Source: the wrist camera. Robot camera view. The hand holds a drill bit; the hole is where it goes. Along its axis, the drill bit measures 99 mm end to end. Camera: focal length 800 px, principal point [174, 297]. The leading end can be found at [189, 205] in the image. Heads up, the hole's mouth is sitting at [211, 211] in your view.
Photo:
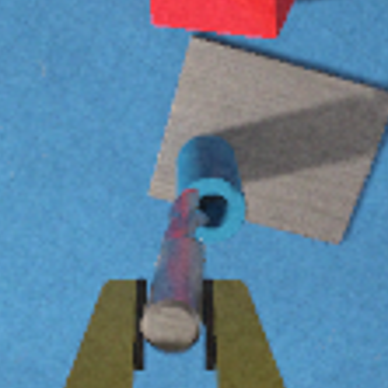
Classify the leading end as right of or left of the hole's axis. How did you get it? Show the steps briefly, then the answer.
Leading end at [189, 205], hole at [211, 211]
Gap along the axis ≈ 14.6 mm
Pushed straight in, it lands at [189, 189]
Its miss has a component of 20.6 px left
Scale that way ≈ 3.12 px/mm
Offset = 20.6 / 3.12 = 6.6 mm
So: left

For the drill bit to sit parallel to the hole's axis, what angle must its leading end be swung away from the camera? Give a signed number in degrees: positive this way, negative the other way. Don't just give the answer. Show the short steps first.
Leading end at [189, 205]
50 mm back along its center line: [182, 252]
If it were straight, that would be at [193, 274]
The difference has a component of 22.1 px closer to the camera
At about 3.72 px/mm, that's 22.1 / 3.72 = 5.9 mm
Its back end leans asin(5.9 / 50) = 7° that way, so its leading end points farther from the camera
So: -7

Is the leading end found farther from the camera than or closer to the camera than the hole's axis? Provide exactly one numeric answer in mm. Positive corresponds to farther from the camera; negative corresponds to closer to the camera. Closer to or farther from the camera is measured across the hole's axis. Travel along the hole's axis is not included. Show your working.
Leading end at [189, 205], hole at [211, 211]
Gap along the axis ≈ 14.6 mm
Pushed straight in, it lands at [189, 189]
Its miss has a component of 24.0 px closer to the camera
Scale that way ≈ 2.95 px/mm
Offset = 24.0 / 2.95 = 8.1 mm
So: -8.1

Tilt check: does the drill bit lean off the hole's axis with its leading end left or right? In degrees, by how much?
2° right

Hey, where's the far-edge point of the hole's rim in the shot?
[213, 229]

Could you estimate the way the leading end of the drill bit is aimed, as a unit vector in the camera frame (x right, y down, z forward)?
[0.05, -0.34, 0.94]

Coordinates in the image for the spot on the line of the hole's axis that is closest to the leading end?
[213, 228]
